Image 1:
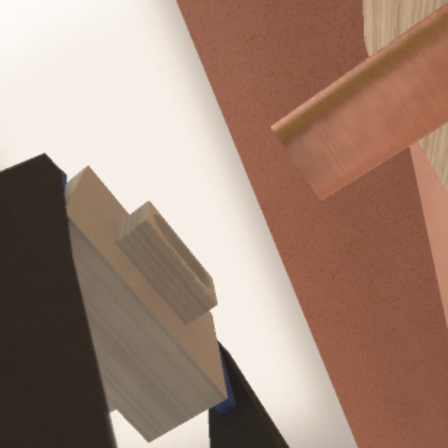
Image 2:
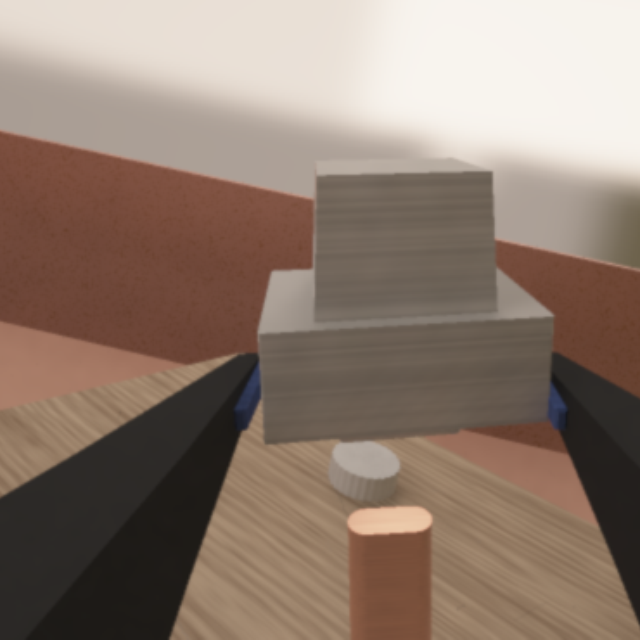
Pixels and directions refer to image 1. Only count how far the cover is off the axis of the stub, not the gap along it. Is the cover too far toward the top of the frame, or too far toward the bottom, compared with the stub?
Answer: Too far toward the bottom

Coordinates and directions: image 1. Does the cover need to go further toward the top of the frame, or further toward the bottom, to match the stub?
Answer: Further toward the top

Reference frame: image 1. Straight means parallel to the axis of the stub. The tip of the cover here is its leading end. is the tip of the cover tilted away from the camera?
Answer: yes

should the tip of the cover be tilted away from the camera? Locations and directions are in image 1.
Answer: no

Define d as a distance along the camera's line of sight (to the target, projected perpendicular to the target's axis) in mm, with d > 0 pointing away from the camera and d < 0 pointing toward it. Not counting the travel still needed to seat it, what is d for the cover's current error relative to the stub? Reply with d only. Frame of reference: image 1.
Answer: -8

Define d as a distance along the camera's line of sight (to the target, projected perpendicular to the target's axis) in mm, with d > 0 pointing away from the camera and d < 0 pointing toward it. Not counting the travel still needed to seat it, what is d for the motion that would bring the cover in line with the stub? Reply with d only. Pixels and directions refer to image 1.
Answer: 8

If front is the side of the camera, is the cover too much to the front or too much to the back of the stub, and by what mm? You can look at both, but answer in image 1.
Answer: Too much to the front, 8 mm.

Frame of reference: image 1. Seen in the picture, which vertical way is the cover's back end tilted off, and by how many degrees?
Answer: Down, 2°

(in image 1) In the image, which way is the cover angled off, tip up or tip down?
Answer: Tip up

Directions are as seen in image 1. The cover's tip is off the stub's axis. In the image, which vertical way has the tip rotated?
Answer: Up
